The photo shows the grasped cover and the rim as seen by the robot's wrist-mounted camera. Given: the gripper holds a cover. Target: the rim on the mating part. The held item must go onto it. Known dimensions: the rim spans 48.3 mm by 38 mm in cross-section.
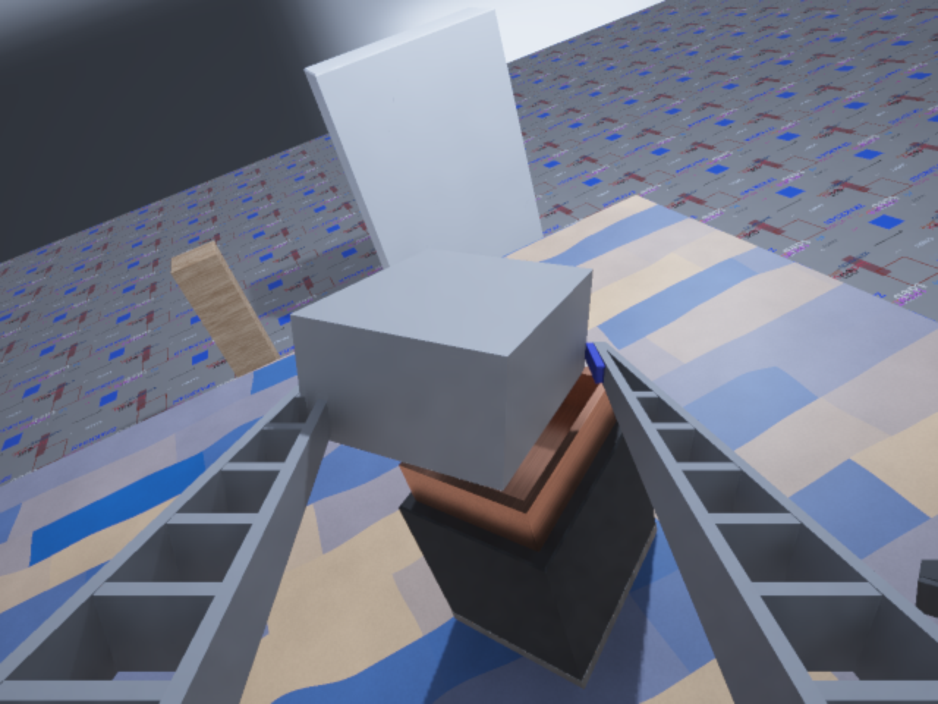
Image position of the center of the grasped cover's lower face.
(458, 399)
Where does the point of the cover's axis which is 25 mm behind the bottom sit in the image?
(458, 293)
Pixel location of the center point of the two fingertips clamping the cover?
(474, 349)
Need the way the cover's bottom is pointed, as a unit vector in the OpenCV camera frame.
[0.00, 0.92, 0.40]
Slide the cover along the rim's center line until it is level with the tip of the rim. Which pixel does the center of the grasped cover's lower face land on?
(480, 458)
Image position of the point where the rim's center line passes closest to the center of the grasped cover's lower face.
(490, 358)
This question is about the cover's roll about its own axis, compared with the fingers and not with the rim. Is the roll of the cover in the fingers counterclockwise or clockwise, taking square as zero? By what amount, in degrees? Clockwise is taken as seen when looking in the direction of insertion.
Clockwise, 26 degrees
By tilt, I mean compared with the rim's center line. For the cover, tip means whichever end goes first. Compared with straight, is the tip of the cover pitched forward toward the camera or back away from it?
The tip is pitched forward toward the camera.
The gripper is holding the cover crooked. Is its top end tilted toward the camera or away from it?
away
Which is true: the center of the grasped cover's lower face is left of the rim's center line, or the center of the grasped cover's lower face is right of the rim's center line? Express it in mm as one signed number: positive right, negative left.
-10
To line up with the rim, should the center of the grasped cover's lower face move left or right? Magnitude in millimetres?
Right, 10 mm
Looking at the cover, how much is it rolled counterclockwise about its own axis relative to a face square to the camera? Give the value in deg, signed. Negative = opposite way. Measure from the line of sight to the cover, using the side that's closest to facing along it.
-26
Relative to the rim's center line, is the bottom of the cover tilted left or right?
Left
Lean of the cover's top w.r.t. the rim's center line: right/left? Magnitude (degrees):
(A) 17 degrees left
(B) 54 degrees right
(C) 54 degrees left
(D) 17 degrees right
D
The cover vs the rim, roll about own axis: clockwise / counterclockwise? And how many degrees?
Counterclockwise, 11 degrees
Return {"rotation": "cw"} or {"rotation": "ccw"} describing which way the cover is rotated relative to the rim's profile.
{"rotation": "ccw"}
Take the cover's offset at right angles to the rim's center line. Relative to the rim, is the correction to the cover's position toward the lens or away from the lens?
Away from the lens
